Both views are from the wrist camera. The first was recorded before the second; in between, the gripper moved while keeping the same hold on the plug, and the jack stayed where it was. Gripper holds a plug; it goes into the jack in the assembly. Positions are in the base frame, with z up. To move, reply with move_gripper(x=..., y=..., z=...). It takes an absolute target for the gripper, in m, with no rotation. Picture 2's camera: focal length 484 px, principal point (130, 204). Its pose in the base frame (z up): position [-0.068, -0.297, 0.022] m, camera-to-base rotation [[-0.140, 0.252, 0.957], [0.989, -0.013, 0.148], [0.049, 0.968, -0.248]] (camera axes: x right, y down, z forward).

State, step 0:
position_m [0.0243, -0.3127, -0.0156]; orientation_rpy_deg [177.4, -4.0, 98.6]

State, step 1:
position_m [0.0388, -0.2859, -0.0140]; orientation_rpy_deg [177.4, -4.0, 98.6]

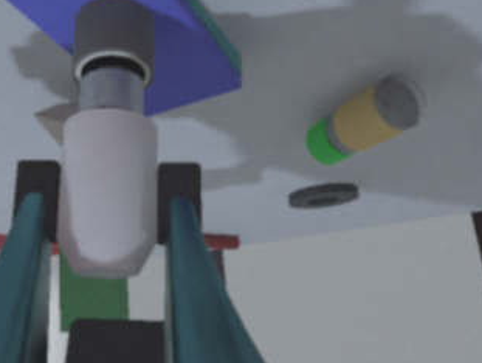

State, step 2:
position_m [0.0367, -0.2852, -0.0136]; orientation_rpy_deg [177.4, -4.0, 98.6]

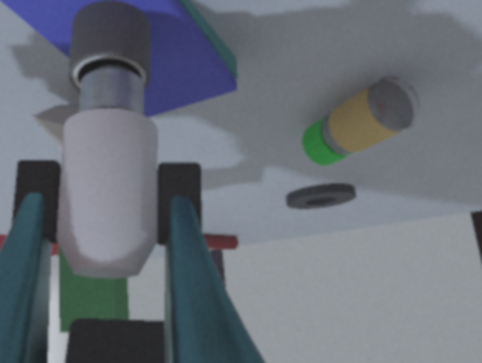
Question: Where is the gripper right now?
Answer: [0.0367, -0.2852, -0.0136]
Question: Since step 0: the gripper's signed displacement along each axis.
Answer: [0.0124, 0.0275, 0.0020]
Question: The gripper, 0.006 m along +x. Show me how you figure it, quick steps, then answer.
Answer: Now at [0.0367, -0.2852, -0.0136]
Move by [0.0060, 0.0000, 0.0000]
x: 0.0367 + 0.0060 = 0.0427
y: -0.2852 + 0.0000 = -0.2852
z: -0.0136 + 0.0000 = -0.0136
Answer: move_gripper(x=0.0427, y=-0.2852, z=-0.0136)
